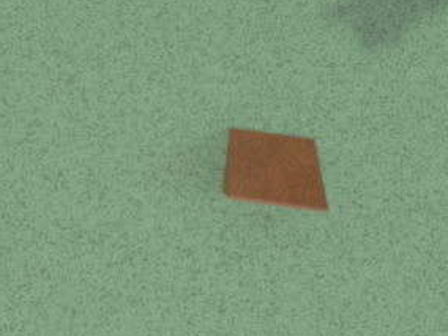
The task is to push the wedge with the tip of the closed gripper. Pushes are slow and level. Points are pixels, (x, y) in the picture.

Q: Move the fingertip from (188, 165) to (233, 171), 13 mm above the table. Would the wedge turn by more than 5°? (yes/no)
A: no
